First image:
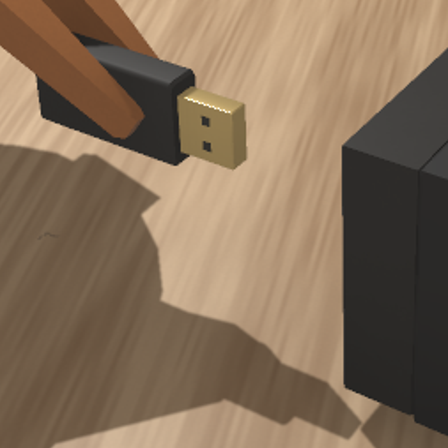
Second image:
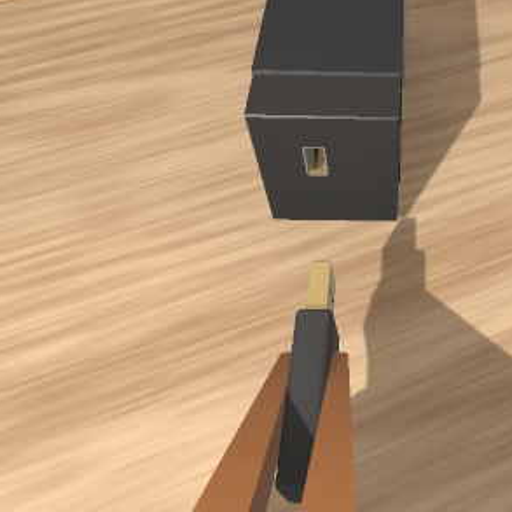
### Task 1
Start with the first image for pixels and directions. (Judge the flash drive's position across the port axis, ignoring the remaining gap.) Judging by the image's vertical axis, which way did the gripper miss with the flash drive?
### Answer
Down
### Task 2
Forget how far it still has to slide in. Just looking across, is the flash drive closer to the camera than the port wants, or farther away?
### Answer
closer
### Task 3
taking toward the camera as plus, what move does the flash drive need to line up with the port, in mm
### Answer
-4 mm
